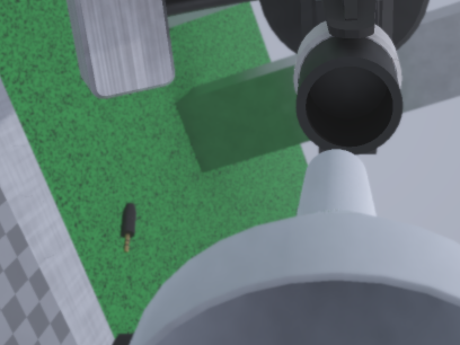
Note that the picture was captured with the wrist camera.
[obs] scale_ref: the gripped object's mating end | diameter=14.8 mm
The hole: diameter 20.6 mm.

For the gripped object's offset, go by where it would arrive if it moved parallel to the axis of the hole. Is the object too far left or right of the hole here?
left

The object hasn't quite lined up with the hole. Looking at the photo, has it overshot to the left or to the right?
It has overshot to the left.

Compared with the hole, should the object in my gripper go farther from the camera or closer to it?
It should go closer to the camera.

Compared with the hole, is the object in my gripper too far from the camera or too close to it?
It's too far from the camera.
